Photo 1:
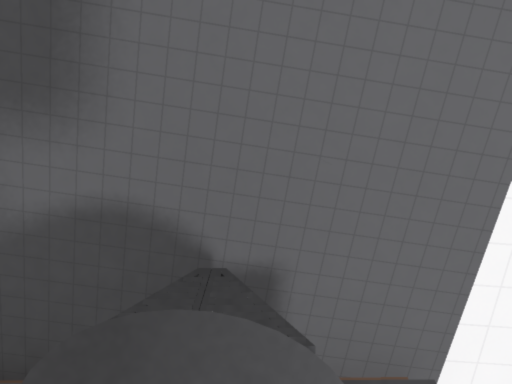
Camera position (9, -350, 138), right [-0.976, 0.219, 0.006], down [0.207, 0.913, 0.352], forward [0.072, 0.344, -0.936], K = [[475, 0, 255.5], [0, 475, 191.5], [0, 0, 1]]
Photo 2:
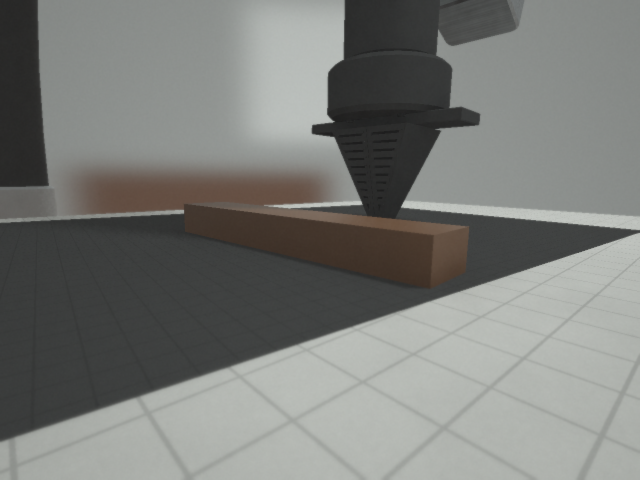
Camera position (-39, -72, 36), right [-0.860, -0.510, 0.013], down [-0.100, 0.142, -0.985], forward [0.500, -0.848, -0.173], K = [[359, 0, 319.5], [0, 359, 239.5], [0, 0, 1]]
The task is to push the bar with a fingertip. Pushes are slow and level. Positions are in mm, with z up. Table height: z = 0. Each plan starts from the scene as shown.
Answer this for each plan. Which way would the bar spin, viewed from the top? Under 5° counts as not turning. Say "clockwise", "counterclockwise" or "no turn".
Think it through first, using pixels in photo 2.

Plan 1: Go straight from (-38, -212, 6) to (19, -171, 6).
Center of mass: (290, 229)
Path: (523, 268) to (321, 270)
Looking along the push, its line passes 68 mm left of the center of mass.
Pushing on the left turns it clockwise.
Answer: clockwise

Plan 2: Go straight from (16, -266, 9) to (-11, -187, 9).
Center of mass: (290, 229)
Path: (415, 227) to (426, 260)
Looking along the push, its line passes 63 mm left of the center of mass.
Pushing on the left turns it clockwise.
Answer: clockwise

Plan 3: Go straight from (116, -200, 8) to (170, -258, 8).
Center of mass: (290, 229)
Path: (192, 228) to (206, 213)
Looking along the push, its line passes 50 mm left of the center of mass.
Pushing on the left turns it clockwise.
Answer: clockwise

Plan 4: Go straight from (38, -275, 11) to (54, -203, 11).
Center of mass: (290, 229)
Path: (381, 219) to (290, 232)
Looking along the push, its line passes 16 mm left of the center of mass.
Pushing on the left turns it clockwise.
Answer: clockwise

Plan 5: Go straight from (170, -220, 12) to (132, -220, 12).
Center of mass: (290, 229)
Path: (160, 211) to (200, 215)
The line of the push goes through the center of mass.
That leaves almost no lever to turn it.
Answer: no turn

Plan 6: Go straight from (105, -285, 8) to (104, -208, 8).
Center of mass: (290, 229)
Path: (299, 215) to (220, 228)
Looking along the push, its line passes 37 mm right of the center of mass.
Pushing on the right turns it counterclockwise.
Answer: counterclockwise

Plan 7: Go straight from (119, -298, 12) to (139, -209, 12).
Center of mass: (290, 229)
Path: (293, 208) to (177, 216)
Looking along the push, its line passes 68 mm right of the center of mass.
Pushing on the right turns it counterclockwise.
Answer: counterclockwise

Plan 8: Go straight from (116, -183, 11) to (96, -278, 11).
Center of mass: (290, 229)
Path: (163, 225) to (304, 212)
Looking along the push, its line passes 41 mm left of the center of mass.
Pushing on the left turns it clockwise.
Answer: clockwise
